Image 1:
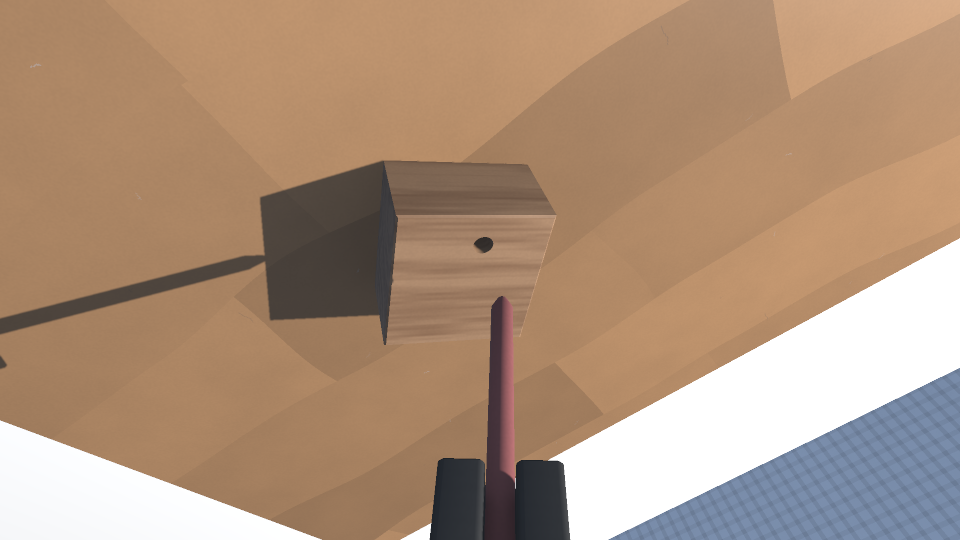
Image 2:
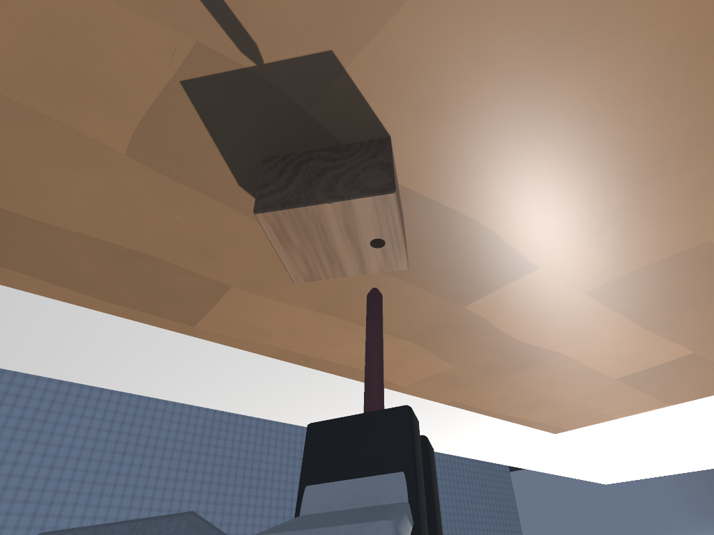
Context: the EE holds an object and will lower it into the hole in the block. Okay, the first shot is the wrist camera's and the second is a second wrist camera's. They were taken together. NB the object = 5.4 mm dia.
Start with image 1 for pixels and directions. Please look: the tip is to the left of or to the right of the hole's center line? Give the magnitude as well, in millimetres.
0.6 mm left
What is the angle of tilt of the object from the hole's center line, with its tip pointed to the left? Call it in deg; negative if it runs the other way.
-14
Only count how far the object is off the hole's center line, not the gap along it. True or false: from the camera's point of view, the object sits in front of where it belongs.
False
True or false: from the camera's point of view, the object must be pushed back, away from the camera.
False
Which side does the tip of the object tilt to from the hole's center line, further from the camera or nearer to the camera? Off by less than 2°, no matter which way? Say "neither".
further
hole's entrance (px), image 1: (483, 245)
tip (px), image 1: (502, 300)
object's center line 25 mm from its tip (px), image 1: (501, 375)
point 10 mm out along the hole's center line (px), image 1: (492, 268)
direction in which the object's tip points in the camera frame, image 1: [0.04, -0.63, 0.78]
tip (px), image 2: (374, 290)
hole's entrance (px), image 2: (377, 243)
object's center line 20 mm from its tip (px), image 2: (374, 333)
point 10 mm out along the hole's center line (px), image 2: (378, 265)
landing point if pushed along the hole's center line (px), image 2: (372, 244)
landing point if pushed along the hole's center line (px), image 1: (483, 250)
